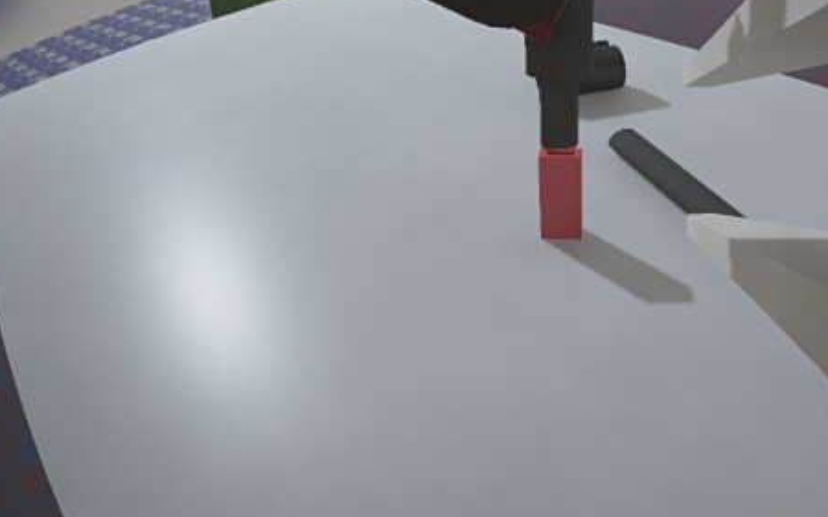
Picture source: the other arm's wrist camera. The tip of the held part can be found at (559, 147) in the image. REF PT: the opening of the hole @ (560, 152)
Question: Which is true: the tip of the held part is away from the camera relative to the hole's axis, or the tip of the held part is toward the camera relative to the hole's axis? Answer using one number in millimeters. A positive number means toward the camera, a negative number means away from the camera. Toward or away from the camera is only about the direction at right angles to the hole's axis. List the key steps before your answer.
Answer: Tip at (559, 147), hole at (560, 152)
Gap along the axis ≈ 27.2 mm
Pushed straight in, it lands at (562, 274)
Its miss has a component of 119.7 px toward the camera
Scale that way ≈ 2.52 px/mm
Offset = 119.7 / 2.52 = 47.5 mm
Answer: 47.5
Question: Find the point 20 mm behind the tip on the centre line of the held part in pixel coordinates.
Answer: (559, 31)
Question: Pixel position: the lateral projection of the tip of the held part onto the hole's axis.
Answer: (559, 48)
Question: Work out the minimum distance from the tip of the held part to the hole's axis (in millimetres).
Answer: 47.5 mm
